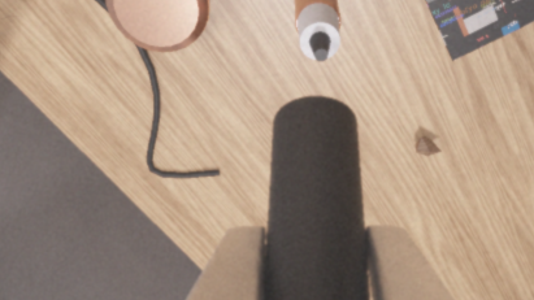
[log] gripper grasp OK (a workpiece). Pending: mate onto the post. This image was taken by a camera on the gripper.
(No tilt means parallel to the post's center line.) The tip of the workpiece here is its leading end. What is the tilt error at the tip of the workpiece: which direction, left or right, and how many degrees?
Right, 2.7°
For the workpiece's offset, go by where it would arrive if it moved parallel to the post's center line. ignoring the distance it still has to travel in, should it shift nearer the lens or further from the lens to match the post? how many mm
further from the lens, 4.9 mm
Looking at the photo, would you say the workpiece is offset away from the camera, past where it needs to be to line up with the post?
No
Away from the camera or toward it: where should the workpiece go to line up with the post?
Away from it
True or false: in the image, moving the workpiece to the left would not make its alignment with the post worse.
False
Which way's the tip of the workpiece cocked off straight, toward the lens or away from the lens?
Toward
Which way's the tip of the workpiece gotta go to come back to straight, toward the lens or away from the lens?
Away
